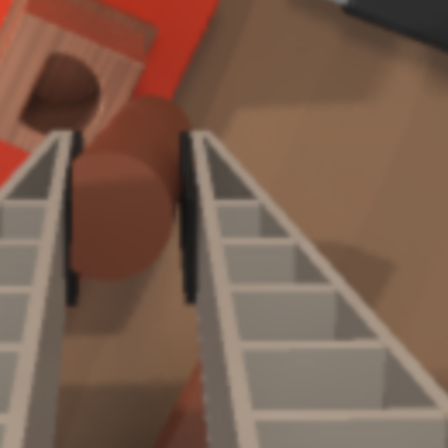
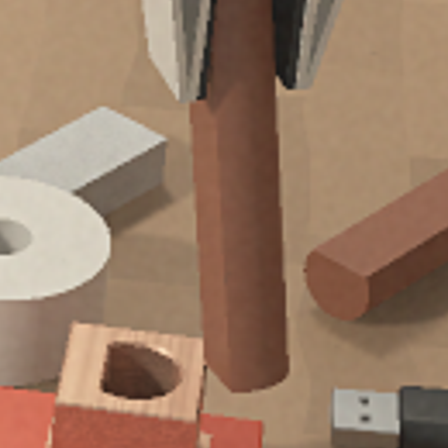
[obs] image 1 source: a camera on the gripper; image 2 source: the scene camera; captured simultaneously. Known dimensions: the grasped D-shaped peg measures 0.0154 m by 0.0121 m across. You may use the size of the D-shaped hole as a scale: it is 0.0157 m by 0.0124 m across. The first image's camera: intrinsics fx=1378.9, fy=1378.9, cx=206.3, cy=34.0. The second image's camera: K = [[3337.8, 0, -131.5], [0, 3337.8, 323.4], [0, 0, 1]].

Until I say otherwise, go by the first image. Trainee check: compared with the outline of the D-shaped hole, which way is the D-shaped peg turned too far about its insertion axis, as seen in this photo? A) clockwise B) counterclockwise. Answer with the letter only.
B

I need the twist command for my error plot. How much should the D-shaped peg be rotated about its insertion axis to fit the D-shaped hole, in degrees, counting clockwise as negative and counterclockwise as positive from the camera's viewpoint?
-25°

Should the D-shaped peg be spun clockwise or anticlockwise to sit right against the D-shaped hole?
clockwise

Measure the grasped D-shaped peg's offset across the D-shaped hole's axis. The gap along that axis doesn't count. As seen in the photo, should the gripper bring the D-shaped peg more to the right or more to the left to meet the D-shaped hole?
It should bring it more to the left.

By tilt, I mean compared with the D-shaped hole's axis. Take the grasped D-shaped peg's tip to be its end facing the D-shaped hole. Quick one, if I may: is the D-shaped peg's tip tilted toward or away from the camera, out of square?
Away

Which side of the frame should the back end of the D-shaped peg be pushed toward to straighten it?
Right

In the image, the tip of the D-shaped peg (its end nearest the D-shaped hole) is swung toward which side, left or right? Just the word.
right

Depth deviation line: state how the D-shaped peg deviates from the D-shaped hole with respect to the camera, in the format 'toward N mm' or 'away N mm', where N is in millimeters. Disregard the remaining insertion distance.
away 6.0 mm
